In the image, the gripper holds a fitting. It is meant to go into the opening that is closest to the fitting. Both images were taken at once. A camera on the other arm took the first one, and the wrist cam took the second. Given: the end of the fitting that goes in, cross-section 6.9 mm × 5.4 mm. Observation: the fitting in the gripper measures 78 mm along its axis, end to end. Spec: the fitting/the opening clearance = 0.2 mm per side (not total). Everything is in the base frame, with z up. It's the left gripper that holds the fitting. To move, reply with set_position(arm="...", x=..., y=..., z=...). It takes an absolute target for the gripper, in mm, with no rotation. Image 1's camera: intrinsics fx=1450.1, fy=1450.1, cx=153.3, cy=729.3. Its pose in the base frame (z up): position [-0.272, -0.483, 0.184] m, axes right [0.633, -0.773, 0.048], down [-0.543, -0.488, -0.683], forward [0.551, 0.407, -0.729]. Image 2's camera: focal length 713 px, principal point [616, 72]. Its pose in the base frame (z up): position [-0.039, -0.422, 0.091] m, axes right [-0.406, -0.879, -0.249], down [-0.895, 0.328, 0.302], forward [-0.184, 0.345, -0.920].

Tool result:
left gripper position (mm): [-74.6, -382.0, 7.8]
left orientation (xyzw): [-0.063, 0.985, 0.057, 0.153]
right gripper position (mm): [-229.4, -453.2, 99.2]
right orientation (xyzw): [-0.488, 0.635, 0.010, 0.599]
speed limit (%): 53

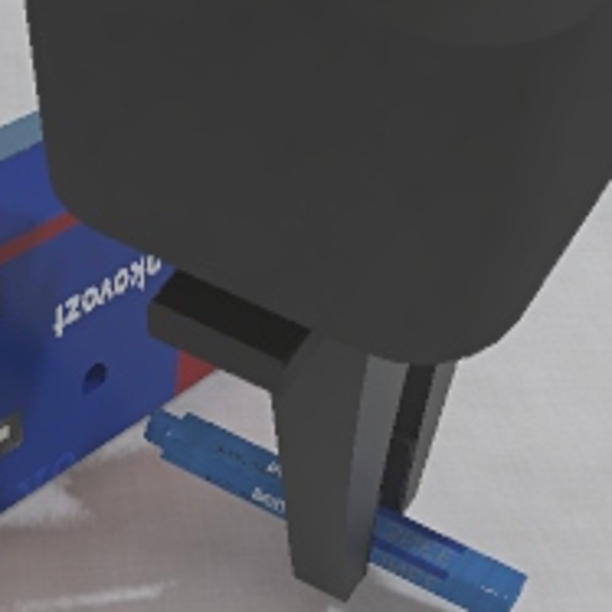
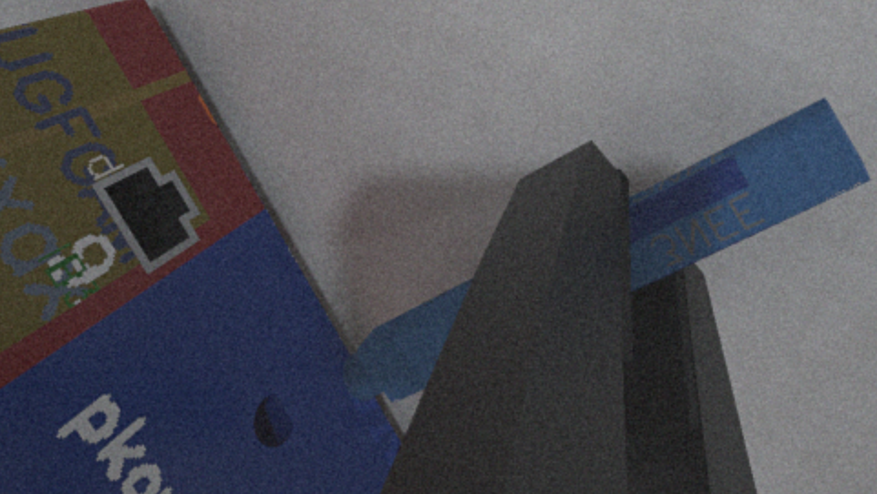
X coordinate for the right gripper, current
-229.4

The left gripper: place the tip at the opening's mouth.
set_position(arm="left", x=-75.8, y=-367.6, z=12.0)

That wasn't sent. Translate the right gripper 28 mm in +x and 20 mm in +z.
set_position(arm="right", x=-201.4, y=-453.2, z=119.2)

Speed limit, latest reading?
53%
